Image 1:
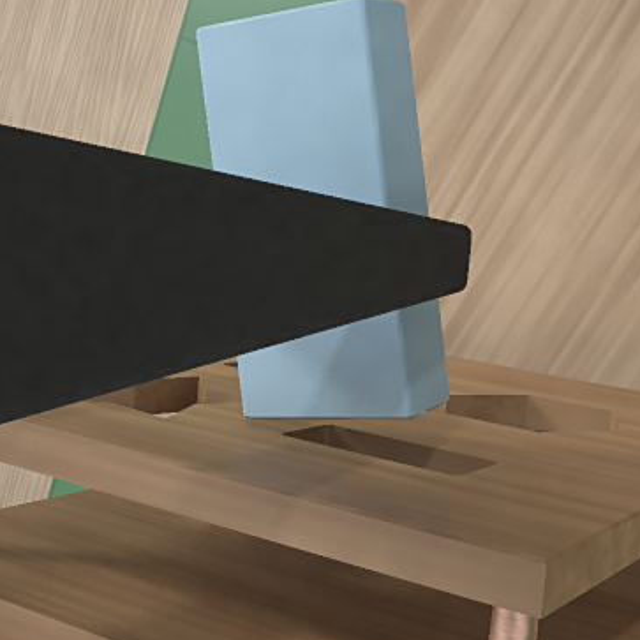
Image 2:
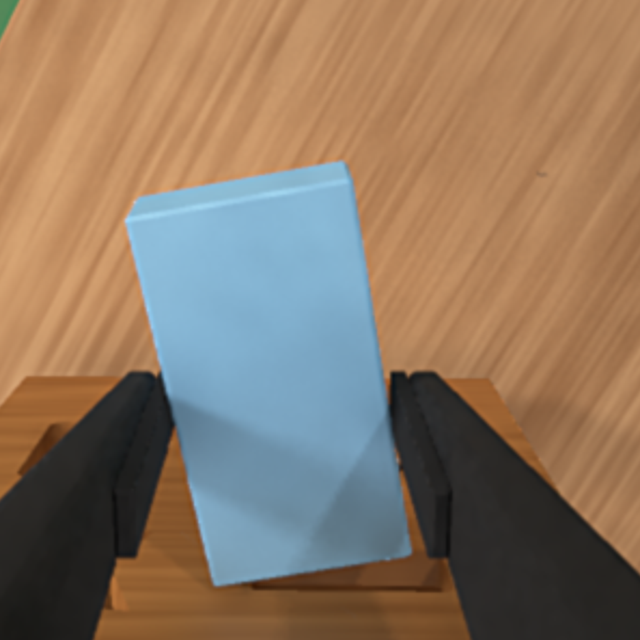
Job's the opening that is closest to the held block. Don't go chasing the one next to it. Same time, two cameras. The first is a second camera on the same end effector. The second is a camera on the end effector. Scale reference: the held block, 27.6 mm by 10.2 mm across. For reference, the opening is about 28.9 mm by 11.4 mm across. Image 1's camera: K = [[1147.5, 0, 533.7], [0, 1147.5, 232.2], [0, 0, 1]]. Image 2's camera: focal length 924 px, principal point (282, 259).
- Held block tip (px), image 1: (346, 411)
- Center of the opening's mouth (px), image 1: (388, 448)
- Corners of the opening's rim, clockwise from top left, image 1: (277, 434), (328, 423), (500, 462), (457, 476)
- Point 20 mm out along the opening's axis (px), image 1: (403, 302)
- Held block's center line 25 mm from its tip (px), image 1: (324, 228)
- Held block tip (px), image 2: (311, 550)
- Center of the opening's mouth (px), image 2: (348, 569)
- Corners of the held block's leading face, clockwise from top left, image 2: (220, 545), (400, 517), (408, 556), (217, 586)
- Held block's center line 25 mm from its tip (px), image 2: (280, 394)
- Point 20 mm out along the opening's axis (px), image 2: (350, 440)
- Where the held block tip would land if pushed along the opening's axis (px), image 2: (311, 579)
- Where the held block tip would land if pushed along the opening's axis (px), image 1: (343, 443)

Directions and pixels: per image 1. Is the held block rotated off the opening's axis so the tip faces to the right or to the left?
Right

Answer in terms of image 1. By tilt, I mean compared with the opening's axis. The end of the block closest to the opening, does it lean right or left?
It leans right.

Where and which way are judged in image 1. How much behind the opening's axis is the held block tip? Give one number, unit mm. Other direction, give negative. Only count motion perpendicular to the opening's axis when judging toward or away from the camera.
0.8

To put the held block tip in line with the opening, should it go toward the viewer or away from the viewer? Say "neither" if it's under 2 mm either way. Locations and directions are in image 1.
neither

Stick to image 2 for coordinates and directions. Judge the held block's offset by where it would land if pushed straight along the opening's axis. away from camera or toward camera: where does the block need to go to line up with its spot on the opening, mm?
away from camera, 3.0 mm

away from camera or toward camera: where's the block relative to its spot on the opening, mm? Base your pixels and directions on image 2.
toward camera, 3.0 mm
